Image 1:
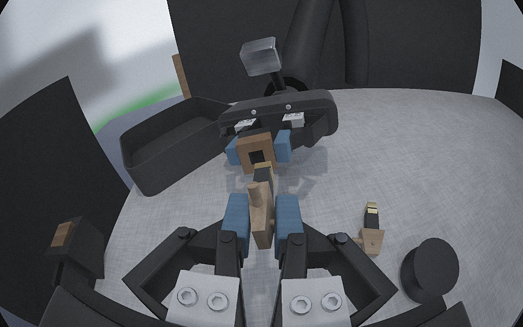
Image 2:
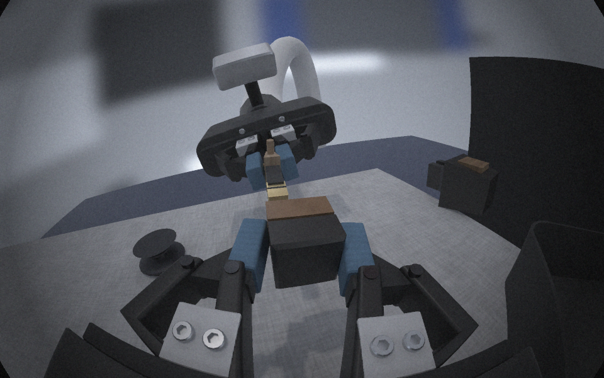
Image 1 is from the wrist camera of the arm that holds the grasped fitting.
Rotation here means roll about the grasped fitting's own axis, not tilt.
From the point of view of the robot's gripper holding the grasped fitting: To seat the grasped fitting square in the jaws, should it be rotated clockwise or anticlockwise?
Clockwise

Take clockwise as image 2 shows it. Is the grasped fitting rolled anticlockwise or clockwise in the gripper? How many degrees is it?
Clockwise, 13°

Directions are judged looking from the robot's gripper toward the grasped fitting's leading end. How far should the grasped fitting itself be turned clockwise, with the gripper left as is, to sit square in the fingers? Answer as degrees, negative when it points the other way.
13
